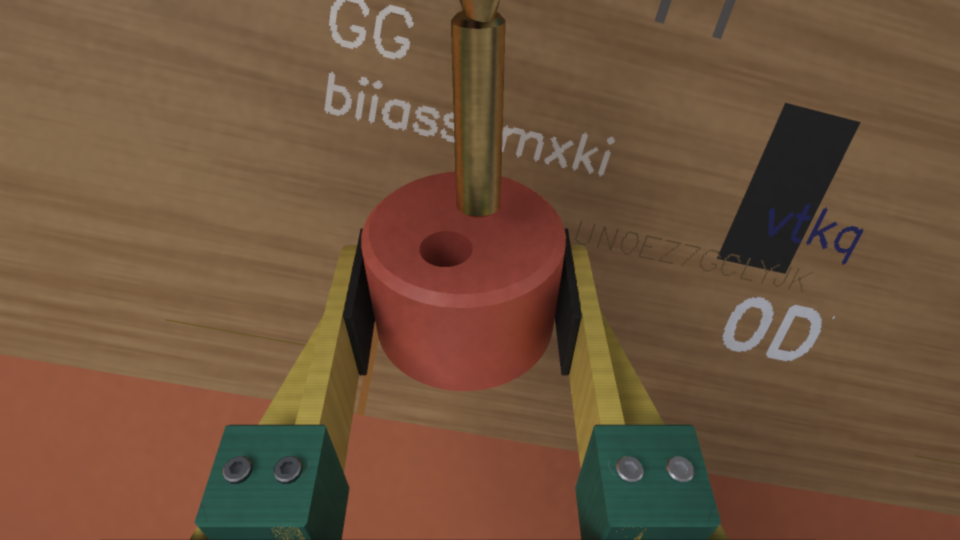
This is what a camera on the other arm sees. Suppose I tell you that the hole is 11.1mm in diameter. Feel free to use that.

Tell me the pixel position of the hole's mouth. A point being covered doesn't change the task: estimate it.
[446, 248]

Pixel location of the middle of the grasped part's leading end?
[478, 207]

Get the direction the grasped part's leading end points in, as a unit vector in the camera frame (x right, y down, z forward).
[0.00, 0.78, 0.63]

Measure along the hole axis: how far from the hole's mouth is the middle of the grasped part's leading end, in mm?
10.6 mm

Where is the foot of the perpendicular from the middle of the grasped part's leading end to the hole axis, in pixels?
[444, 208]

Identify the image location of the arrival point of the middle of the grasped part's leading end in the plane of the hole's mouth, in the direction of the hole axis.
[478, 248]

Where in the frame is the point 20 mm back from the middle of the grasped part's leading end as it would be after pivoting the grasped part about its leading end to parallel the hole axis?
[478, 115]

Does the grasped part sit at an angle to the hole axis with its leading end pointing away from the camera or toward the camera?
Toward

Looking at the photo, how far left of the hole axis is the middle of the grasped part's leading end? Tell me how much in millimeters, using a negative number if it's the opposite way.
-6.7

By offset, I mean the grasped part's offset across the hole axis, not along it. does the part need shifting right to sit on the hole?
no
